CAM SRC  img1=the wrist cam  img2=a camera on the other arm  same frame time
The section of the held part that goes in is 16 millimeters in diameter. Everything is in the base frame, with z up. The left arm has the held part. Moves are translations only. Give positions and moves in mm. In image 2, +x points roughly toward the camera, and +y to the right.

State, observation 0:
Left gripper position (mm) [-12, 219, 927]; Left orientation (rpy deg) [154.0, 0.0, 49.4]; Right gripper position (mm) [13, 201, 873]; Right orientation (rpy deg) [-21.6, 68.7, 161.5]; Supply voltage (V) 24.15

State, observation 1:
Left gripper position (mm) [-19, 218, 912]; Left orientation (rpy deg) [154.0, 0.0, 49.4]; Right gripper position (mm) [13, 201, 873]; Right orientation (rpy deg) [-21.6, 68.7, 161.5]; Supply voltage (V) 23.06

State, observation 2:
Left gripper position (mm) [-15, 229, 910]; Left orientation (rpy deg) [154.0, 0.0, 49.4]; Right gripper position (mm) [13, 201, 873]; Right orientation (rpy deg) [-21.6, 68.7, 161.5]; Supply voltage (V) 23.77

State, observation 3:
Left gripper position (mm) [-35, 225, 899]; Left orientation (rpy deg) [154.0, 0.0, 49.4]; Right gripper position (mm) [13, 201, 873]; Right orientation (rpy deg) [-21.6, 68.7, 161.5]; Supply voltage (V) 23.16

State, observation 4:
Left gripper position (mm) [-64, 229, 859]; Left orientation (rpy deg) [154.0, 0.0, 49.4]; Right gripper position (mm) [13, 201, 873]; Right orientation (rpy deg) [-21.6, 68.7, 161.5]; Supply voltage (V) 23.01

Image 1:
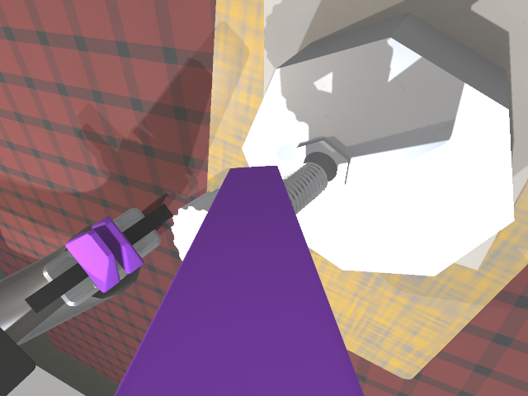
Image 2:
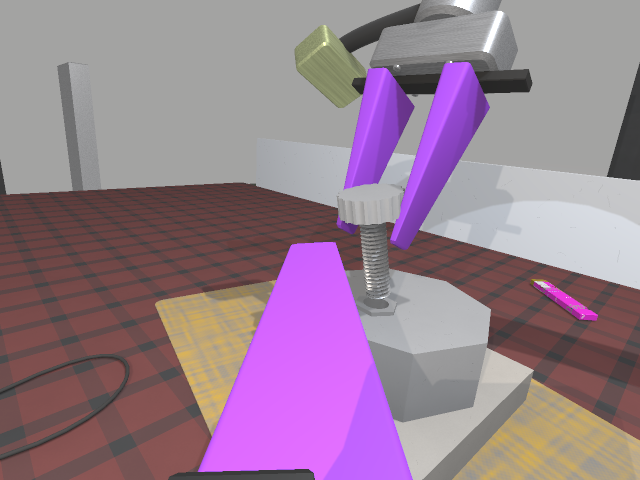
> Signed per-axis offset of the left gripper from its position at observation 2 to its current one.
[-49, 0, -51]
